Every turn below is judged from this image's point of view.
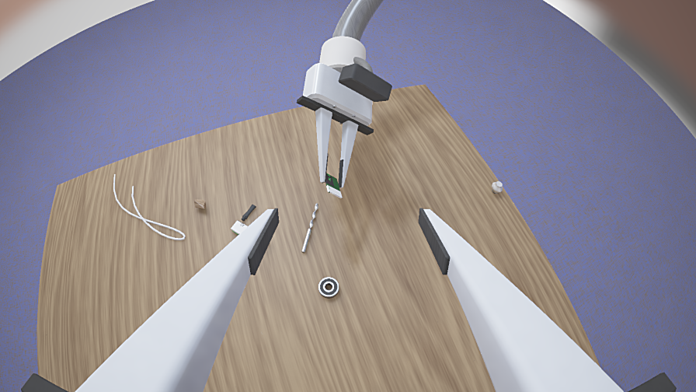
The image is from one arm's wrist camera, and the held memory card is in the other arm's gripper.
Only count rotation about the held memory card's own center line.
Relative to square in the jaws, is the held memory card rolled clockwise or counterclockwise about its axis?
clockwise
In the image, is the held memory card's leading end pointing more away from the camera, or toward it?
toward
